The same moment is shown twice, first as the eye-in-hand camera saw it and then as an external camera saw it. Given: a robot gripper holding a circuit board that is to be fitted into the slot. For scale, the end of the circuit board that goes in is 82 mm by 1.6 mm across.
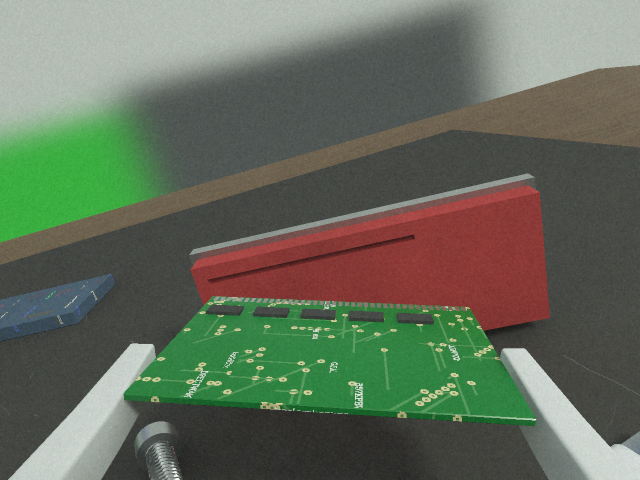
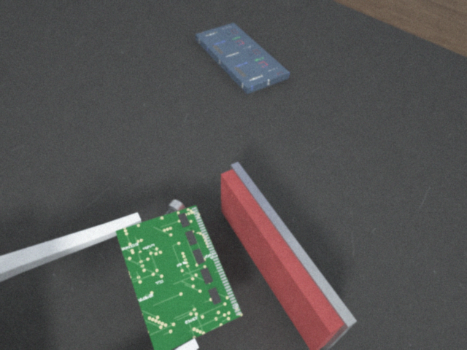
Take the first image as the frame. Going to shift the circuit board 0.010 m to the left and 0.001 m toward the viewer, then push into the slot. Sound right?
No. Tilt the circuit board's back end 4.4° to the right and 7.0° away from the viewer, pivoting on its leading end. Twist it 13.9° anticlockwise, as seen from its back end. Then make that move, and guide it straight in.
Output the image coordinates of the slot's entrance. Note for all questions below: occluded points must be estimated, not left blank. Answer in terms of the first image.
(309, 259)
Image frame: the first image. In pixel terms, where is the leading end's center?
(337, 303)
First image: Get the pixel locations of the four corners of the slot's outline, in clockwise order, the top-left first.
(211, 278), (410, 235), (411, 240), (212, 283)
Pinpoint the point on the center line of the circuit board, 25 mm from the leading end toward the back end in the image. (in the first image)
(332, 337)
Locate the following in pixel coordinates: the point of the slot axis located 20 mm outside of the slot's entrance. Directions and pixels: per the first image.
(306, 282)
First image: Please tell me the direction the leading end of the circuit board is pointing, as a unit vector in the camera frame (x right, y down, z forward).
[0.09, -0.23, 0.97]
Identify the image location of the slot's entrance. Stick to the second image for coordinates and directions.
(251, 223)
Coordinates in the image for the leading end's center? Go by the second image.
(217, 257)
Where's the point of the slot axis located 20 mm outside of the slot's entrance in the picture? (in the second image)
(227, 235)
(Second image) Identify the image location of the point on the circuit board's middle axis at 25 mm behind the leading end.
(184, 270)
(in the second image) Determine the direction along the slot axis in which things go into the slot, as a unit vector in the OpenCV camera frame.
[0.87, -0.38, 0.32]
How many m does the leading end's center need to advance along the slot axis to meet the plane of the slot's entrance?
0.033 m
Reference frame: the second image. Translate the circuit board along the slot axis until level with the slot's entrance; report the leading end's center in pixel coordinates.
(258, 236)
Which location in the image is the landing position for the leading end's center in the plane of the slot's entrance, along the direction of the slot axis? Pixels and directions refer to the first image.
(336, 263)
